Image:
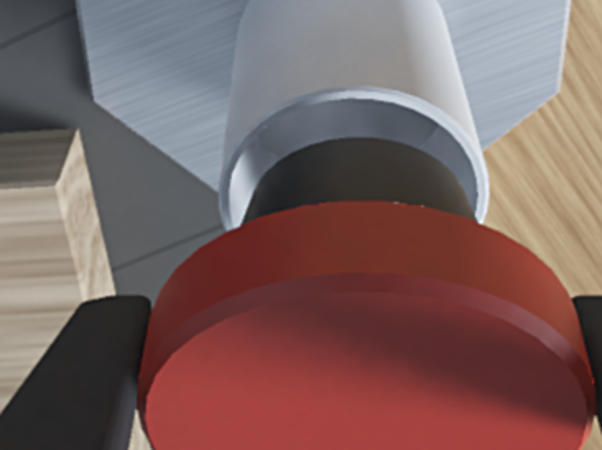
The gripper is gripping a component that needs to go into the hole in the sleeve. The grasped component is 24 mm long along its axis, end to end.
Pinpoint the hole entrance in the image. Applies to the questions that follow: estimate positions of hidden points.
(353, 201)
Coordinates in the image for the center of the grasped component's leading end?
(358, 216)
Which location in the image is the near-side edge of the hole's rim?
(345, 98)
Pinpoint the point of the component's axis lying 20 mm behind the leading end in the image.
(362, 385)
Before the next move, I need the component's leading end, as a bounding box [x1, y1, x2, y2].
[249, 137, 468, 287]
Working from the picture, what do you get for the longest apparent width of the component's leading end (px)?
219 px
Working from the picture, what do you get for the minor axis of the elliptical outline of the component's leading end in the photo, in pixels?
149 px
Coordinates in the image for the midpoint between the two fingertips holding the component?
(359, 308)
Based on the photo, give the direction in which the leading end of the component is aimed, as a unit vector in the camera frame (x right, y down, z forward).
[0.03, -0.57, 0.82]
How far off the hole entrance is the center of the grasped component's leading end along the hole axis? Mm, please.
6.6 mm
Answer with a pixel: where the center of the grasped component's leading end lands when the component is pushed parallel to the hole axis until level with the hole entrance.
(355, 178)
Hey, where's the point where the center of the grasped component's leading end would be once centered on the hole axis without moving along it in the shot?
(356, 241)
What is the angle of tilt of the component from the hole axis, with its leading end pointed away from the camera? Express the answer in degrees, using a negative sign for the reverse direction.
-8
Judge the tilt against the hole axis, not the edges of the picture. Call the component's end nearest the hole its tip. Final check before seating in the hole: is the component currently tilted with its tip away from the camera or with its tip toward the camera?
It is tilted with its tip 8° toward the camera.
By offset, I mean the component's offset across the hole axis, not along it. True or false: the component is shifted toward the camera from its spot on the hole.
True
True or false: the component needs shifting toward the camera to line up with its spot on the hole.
False
